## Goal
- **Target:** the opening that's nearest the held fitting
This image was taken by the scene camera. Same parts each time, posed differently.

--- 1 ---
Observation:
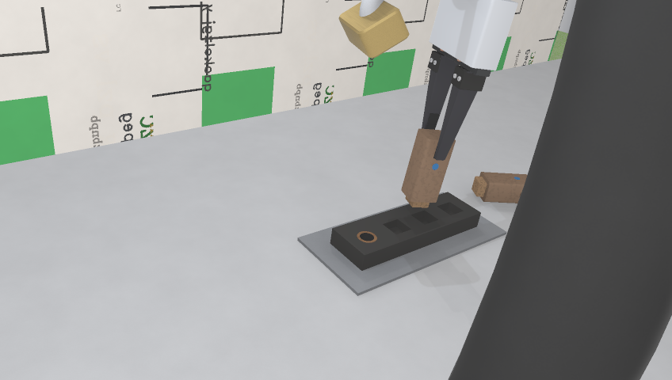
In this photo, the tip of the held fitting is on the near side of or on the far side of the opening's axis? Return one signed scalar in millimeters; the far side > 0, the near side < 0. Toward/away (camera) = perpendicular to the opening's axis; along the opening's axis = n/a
3
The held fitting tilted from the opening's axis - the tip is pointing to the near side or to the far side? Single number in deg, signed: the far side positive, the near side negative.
-3.3
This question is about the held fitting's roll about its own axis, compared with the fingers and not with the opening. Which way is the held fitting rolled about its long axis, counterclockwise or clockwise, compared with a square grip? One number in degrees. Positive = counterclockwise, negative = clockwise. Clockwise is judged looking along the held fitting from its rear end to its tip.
0.0
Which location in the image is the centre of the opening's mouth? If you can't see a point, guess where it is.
x=424, y=217
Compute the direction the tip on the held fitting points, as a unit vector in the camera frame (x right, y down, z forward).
[-0.19, 0.87, 0.44]

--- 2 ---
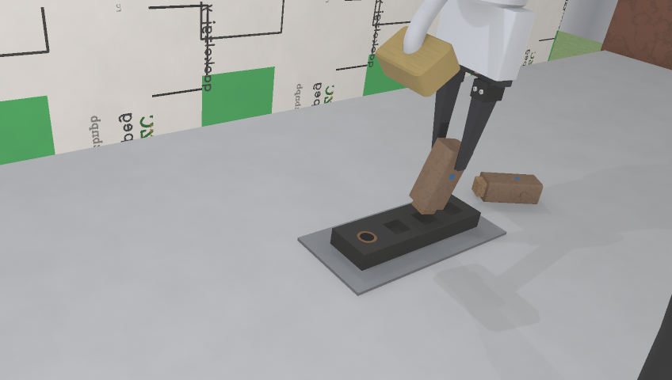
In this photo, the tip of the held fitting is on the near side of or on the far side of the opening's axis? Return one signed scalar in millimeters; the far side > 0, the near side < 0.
1
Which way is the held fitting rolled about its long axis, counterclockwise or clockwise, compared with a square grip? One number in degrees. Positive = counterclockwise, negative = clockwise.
0.7
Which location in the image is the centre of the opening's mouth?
x=424, y=217
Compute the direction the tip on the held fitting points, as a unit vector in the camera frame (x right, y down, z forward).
[-0.34, 0.82, 0.47]

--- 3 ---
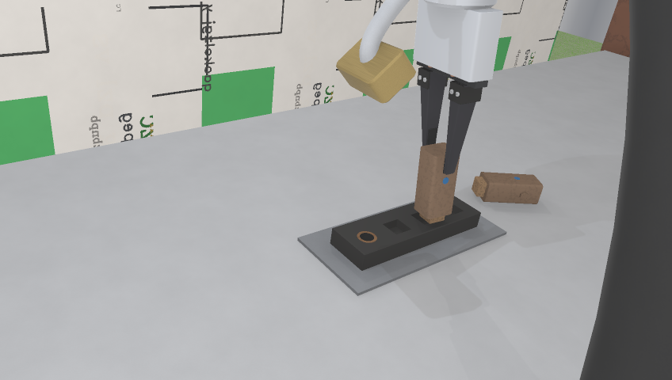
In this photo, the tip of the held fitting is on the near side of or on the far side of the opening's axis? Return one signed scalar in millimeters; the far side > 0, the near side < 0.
-1
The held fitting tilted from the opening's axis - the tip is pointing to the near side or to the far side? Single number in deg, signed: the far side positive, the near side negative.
-0.6
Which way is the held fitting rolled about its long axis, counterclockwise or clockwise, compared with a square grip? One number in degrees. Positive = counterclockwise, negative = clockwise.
-1.1
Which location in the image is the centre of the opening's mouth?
x=424, y=217
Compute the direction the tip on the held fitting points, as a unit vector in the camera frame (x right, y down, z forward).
[-0.03, 0.89, 0.46]

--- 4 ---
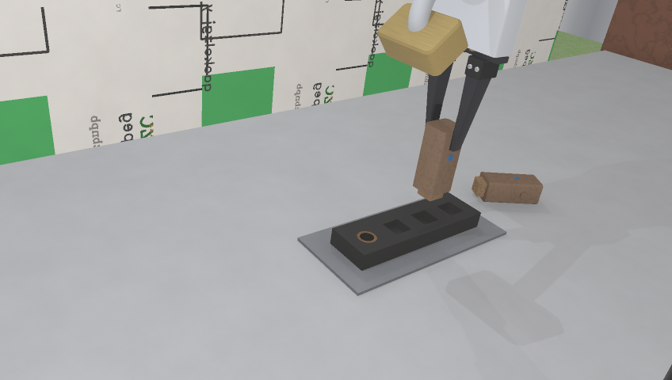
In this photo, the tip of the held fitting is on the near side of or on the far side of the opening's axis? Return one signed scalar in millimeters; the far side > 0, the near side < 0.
0
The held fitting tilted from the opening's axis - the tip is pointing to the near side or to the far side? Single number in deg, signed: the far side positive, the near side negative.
0.0
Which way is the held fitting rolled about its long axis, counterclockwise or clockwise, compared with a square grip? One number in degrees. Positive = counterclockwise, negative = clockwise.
0.0
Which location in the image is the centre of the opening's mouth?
x=424, y=217
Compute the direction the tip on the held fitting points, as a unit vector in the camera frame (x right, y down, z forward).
[-0.12, 0.87, 0.49]

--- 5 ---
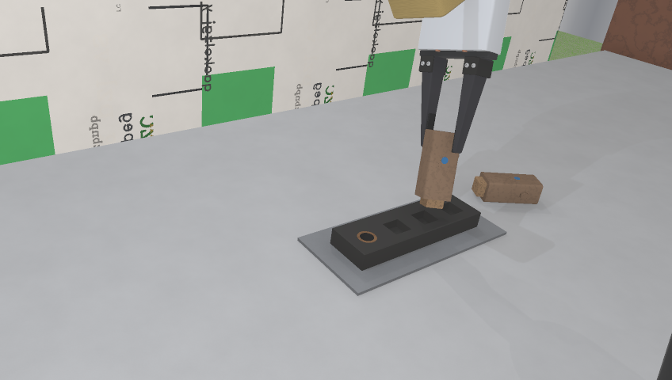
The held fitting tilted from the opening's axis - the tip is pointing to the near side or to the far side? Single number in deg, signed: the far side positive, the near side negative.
-20.4
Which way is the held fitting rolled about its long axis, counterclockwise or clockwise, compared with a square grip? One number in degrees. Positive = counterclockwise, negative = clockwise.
-26.9
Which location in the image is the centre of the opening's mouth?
x=424, y=217
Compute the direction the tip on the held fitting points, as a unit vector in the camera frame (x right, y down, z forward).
[-0.14, 0.98, 0.14]

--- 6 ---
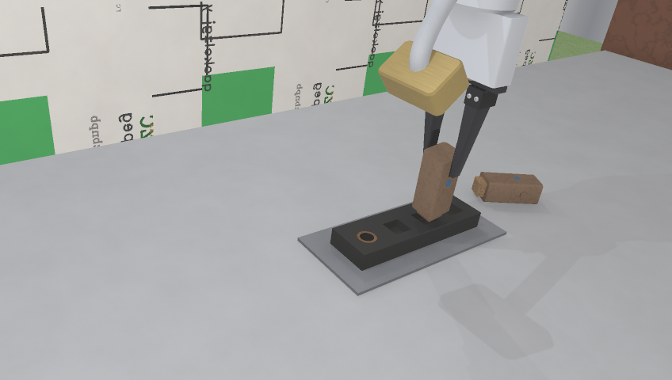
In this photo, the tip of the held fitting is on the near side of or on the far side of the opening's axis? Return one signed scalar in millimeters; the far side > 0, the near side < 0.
0
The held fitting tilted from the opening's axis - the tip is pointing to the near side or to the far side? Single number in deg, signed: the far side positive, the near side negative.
8.7
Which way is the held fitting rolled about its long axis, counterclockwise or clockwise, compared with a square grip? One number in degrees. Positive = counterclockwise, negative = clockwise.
-0.3
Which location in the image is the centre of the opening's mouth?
x=424, y=217
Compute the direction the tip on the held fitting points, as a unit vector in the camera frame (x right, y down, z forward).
[-0.08, 0.79, 0.61]

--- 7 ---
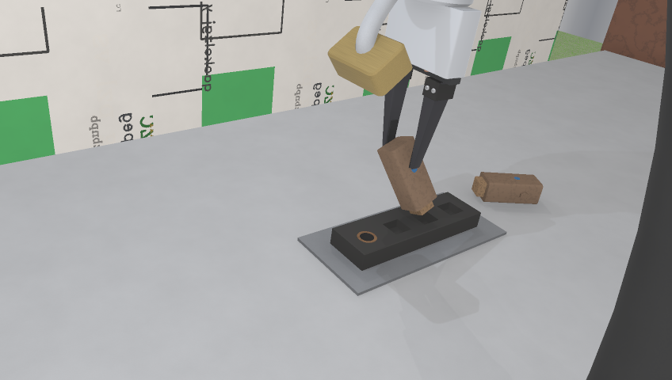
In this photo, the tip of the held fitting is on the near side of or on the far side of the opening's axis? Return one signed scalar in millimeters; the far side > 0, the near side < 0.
-3
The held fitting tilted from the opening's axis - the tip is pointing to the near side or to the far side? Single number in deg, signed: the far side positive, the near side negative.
0.0
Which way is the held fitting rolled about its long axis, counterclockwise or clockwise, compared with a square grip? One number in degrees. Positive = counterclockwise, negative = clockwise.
4.4
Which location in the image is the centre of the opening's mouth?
x=424, y=217
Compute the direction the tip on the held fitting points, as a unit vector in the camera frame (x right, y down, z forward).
[0.39, 0.86, 0.33]

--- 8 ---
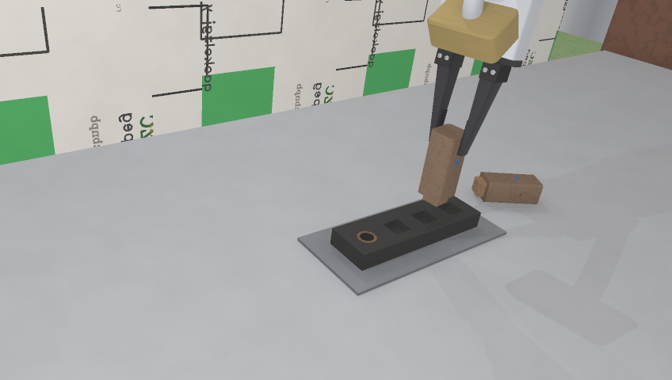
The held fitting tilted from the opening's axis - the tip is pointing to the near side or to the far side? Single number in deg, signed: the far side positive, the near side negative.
0.0
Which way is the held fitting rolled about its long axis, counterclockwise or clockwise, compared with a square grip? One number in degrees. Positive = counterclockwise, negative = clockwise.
-1.1
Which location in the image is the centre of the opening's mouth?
x=424, y=217
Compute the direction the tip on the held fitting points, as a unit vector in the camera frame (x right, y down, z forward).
[-0.12, 0.87, 0.49]
